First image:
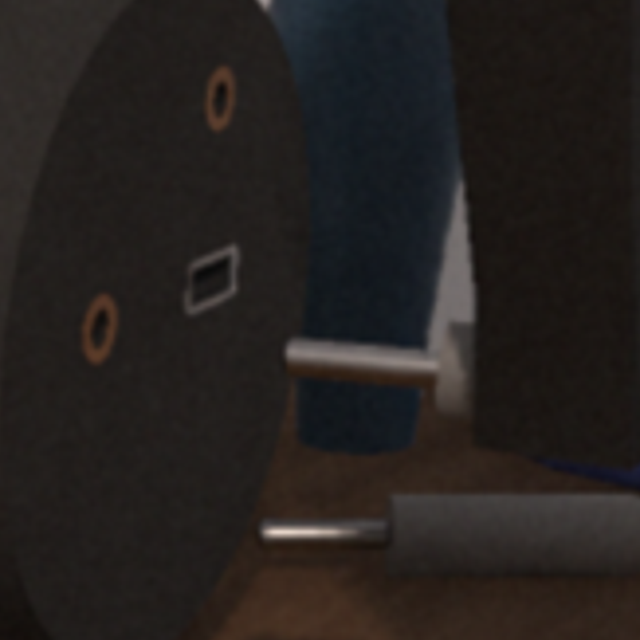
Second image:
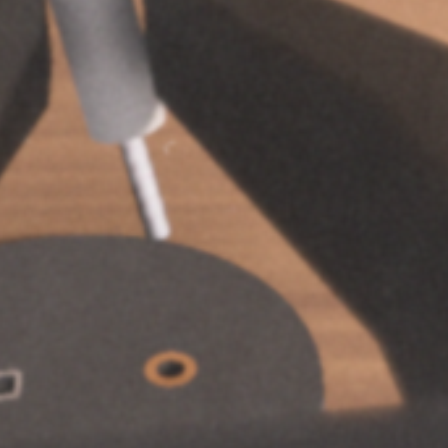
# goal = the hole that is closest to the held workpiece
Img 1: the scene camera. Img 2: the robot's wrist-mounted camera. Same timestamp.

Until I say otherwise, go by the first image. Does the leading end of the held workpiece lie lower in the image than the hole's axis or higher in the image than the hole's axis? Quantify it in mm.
lower, 0.2 mm
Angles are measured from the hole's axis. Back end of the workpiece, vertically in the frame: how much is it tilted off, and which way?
3°, up
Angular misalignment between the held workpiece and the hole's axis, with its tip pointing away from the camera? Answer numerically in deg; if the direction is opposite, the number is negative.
-10
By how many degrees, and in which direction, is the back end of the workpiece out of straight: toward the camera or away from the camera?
10°, away from the camera
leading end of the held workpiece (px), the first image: (284, 356)
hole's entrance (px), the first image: (99, 329)
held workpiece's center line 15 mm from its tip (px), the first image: (419, 369)
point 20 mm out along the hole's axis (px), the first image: (263, 351)
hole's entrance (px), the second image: (170, 369)
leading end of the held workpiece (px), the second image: (159, 235)
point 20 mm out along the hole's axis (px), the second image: (160, 251)
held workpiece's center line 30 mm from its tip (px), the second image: (104, 45)
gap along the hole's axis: 22.5 mm
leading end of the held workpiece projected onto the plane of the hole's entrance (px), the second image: (170, 368)
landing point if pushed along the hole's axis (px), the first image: (99, 330)
